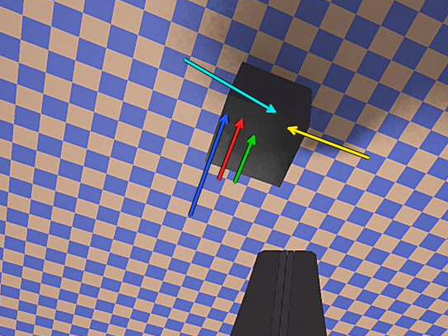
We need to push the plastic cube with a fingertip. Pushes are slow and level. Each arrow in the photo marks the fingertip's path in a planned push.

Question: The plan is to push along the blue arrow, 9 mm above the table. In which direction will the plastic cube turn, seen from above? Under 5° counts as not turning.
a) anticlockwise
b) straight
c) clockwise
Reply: c
